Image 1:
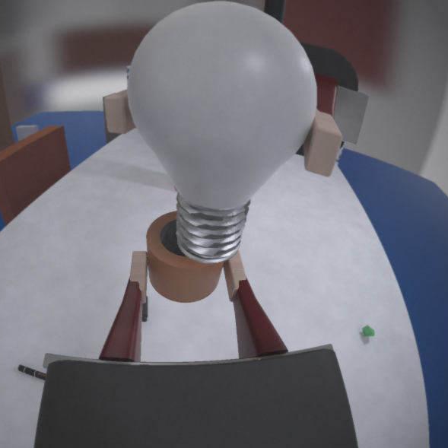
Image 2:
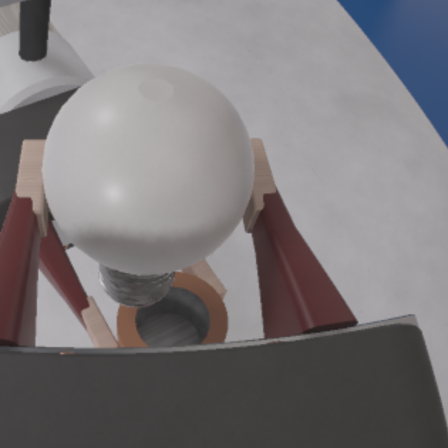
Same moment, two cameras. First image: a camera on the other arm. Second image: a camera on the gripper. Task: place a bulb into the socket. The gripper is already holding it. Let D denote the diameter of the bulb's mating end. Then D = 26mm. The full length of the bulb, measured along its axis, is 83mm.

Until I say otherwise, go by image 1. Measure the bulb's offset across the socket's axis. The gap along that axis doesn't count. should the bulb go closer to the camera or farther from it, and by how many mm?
farther from the camera, 15.1 mm
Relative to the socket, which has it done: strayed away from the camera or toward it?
toward
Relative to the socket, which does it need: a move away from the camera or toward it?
away
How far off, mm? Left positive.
-9.2 mm
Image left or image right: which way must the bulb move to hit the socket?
Image left
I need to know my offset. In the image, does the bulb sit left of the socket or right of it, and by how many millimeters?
Right of it, 9.2 mm
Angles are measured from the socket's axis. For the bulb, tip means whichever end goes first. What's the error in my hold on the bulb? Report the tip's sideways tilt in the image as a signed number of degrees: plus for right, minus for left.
1.6°
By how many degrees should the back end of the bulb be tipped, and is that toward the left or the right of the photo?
1.6°, toward the right.
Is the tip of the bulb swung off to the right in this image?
Yes.
